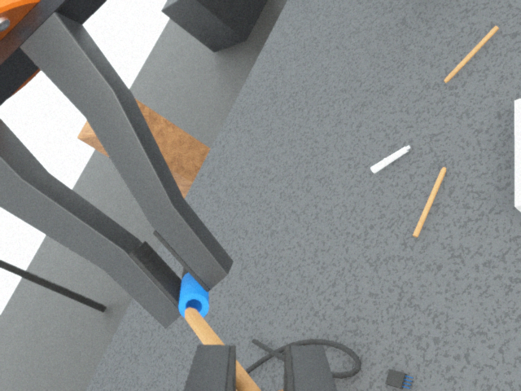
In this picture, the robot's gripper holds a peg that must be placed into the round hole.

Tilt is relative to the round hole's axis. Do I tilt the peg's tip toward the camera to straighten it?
Yes.

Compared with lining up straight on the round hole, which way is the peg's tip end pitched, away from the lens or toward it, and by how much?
Away from the lens, 4.7°

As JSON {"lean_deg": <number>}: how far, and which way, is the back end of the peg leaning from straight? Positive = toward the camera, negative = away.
{"lean_deg": 4.7}

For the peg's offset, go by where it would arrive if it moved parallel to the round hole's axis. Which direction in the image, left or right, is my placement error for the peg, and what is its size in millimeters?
Left, 1.4 mm

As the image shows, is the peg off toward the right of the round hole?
No

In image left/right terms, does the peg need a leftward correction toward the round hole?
No

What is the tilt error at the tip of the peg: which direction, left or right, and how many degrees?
Left, 19.0°

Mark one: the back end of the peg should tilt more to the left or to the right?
left
